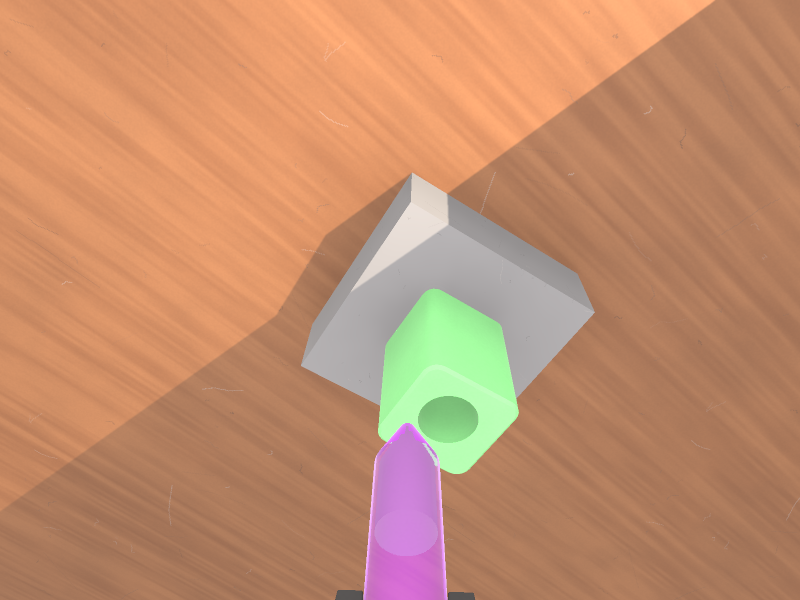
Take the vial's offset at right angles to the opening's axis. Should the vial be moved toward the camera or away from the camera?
away from the camera

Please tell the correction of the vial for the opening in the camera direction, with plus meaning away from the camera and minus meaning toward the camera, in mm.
+4.3 mm

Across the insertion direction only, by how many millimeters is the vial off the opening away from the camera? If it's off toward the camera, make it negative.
-4.3 mm

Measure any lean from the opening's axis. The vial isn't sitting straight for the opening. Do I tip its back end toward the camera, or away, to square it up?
Away

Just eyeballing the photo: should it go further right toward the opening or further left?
It should go further right.

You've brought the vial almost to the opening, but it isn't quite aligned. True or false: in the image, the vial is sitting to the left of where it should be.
True

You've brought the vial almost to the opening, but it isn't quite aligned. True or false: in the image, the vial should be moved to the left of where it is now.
False
